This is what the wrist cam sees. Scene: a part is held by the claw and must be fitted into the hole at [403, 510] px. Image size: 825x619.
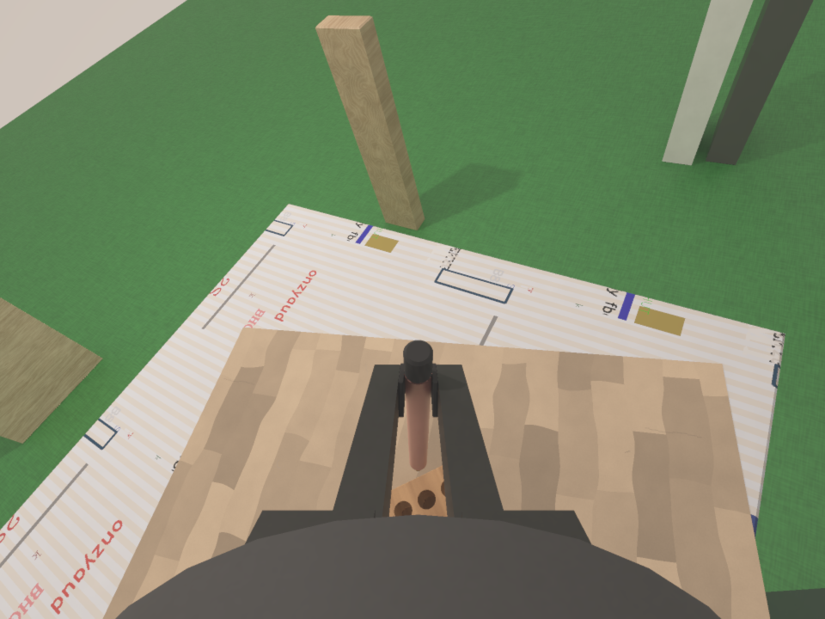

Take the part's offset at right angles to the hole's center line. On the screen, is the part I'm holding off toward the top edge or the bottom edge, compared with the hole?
top

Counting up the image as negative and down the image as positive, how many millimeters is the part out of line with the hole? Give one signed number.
-12 mm

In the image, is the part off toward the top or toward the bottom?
Top

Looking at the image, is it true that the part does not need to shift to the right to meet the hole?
Yes

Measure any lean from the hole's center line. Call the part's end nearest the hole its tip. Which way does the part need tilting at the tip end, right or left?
Right
